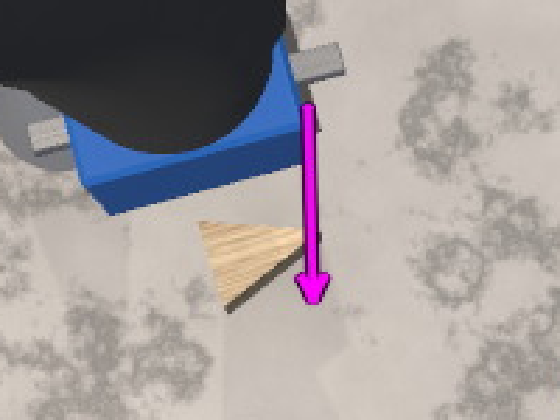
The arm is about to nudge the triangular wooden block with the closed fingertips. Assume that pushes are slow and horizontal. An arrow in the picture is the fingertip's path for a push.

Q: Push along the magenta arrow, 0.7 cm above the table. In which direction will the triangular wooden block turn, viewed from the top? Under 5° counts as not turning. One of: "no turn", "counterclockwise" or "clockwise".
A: clockwise
